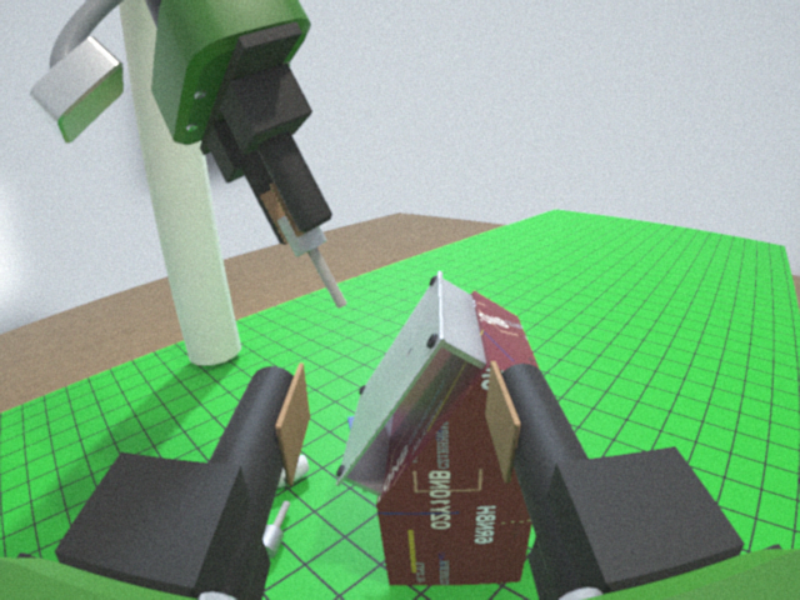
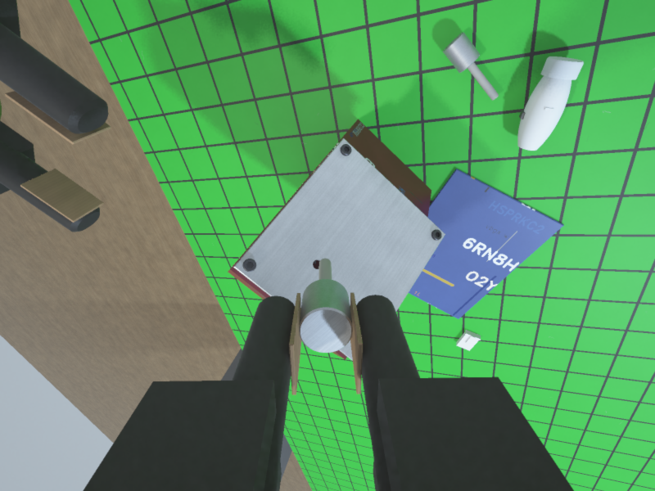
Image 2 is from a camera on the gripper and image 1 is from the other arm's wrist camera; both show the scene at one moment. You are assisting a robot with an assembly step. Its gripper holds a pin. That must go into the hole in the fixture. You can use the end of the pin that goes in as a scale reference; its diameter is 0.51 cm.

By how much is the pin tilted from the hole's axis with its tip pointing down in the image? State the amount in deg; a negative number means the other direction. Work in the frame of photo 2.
-24
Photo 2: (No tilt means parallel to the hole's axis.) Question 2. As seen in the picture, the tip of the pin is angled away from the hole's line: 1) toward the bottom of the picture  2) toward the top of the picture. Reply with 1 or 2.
2
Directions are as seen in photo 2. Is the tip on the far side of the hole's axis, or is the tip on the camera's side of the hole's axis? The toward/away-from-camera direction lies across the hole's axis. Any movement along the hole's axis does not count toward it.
camera's side
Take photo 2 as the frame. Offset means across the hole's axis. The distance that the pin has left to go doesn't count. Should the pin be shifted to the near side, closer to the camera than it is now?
No
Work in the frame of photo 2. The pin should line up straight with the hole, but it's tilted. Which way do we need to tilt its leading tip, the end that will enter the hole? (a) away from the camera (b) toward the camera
b
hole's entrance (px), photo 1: (409, 352)
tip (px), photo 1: (342, 306)
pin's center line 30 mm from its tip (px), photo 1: (311, 248)
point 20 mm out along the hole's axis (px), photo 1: (373, 332)
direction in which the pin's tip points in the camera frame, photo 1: [0.45, 0.87, 0.22]
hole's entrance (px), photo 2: (317, 264)
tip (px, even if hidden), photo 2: (325, 263)
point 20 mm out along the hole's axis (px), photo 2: (329, 261)
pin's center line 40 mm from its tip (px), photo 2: (325, 315)
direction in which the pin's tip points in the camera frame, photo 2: [-0.01, -0.36, 0.93]
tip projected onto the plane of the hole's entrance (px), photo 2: (302, 268)
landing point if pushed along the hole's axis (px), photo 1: (416, 346)
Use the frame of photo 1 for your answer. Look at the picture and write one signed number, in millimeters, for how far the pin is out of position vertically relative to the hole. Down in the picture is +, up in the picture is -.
-4.0 mm
